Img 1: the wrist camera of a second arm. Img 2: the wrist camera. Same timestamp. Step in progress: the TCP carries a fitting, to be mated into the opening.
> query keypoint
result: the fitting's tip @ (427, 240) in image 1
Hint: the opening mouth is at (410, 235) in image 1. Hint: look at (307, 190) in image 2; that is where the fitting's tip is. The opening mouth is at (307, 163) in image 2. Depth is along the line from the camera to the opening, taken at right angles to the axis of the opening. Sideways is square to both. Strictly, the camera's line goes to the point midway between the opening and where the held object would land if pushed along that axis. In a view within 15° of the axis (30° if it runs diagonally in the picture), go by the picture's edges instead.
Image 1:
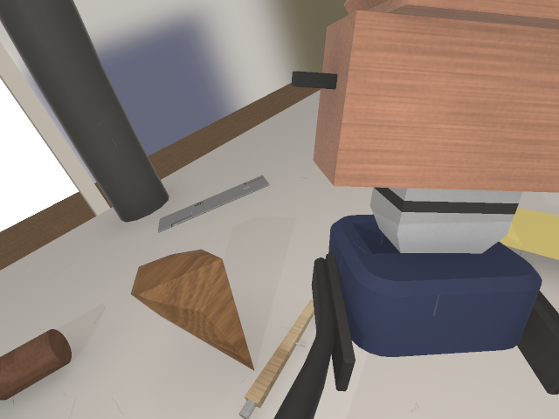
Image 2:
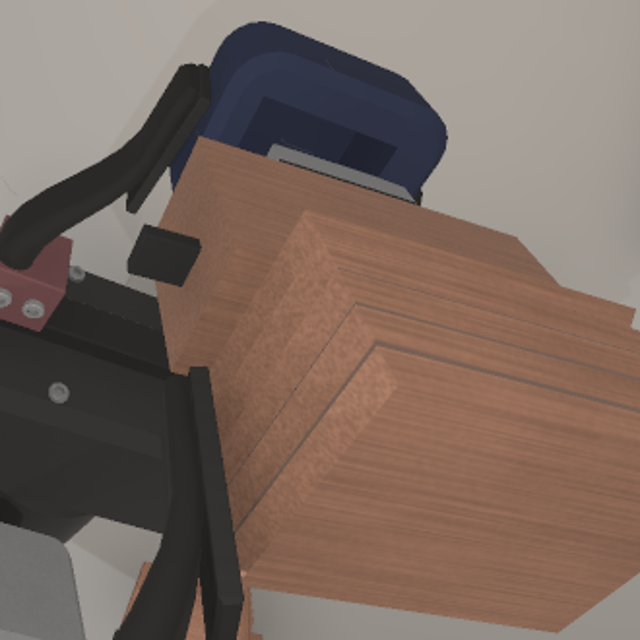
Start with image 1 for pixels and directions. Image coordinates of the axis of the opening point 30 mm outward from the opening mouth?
(433, 114)
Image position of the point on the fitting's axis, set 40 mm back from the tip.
(474, 61)
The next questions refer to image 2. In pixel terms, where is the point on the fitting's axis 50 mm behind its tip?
(416, 390)
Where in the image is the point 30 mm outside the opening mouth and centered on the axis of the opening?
(353, 261)
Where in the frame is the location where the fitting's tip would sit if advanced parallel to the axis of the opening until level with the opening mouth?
(306, 188)
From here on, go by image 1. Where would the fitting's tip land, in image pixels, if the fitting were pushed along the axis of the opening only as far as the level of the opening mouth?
(427, 243)
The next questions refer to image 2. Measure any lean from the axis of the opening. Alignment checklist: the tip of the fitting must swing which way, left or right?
right
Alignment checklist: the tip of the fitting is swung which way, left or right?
left
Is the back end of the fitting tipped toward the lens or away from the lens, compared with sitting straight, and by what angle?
Away from the lens, 2°
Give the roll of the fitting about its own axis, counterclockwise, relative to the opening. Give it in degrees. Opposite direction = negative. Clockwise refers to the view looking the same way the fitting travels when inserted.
1
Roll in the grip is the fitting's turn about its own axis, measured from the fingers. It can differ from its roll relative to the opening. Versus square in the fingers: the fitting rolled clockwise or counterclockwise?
Clockwise
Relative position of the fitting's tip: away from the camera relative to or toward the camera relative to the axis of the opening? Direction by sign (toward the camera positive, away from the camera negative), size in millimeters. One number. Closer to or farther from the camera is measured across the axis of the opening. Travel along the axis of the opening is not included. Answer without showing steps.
-4
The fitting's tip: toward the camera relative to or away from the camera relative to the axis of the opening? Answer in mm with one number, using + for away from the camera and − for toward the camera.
4
